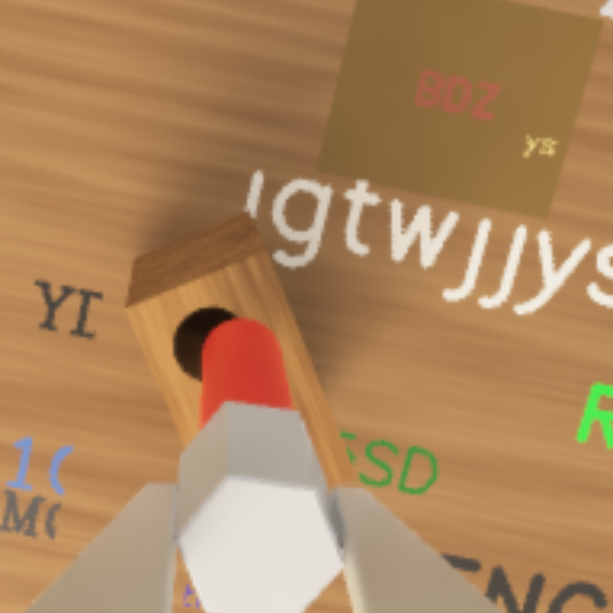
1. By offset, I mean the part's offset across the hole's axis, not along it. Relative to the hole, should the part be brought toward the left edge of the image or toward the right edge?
It should be brought toward the left edge.
